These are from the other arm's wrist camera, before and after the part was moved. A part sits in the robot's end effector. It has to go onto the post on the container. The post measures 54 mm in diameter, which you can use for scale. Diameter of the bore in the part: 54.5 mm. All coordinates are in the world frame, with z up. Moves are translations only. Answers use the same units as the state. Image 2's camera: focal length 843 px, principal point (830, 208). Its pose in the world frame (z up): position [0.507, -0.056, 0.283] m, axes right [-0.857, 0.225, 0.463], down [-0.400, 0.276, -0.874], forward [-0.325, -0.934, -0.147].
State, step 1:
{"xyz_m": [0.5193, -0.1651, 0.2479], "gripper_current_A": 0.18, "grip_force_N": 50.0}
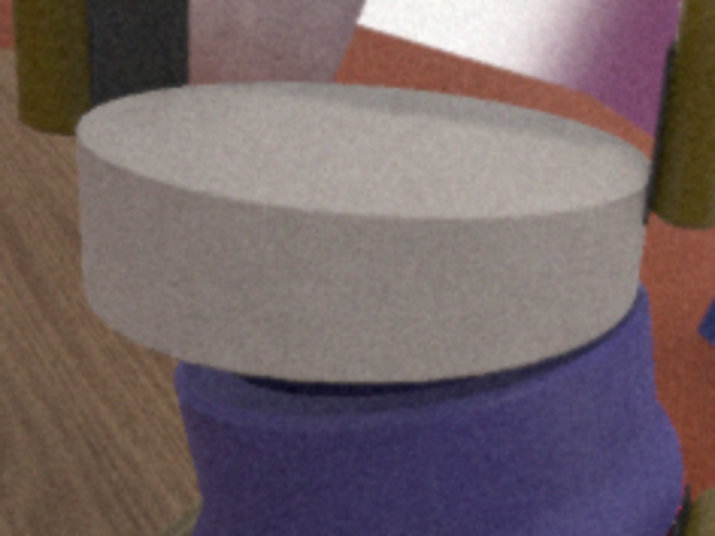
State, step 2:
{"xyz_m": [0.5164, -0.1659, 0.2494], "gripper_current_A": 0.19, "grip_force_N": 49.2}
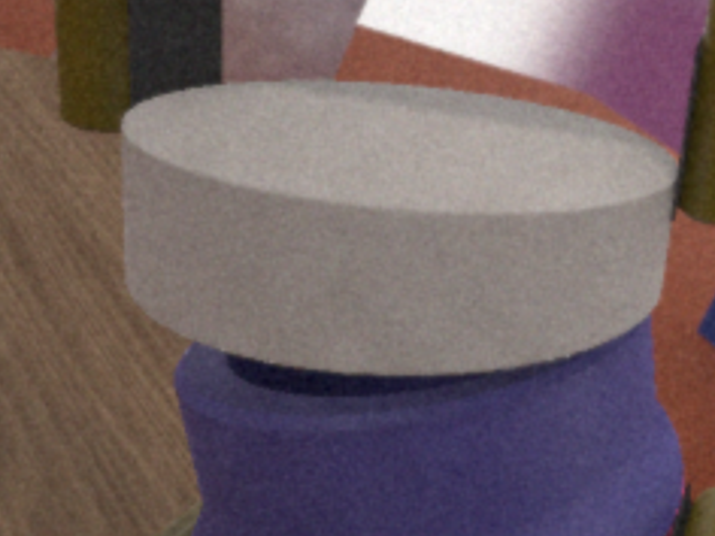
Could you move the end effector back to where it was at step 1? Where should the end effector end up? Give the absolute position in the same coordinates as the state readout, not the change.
[0.5193, -0.1651, 0.2479]

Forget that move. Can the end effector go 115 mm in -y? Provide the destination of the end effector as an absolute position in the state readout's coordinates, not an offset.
[0.5164, -0.2809, 0.2494]

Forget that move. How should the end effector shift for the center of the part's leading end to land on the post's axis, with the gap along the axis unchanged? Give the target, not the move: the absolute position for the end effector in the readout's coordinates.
[0.5164, -0.1659, 0.2494]
